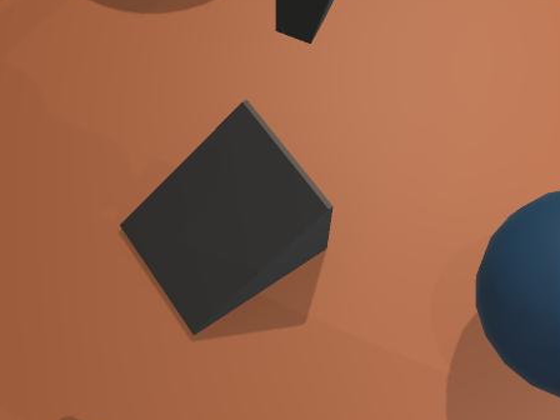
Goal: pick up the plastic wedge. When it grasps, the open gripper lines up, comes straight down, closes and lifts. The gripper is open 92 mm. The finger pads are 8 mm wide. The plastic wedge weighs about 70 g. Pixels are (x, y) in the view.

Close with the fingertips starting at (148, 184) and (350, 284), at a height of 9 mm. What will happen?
It's held firmly, and lifts cleanly.
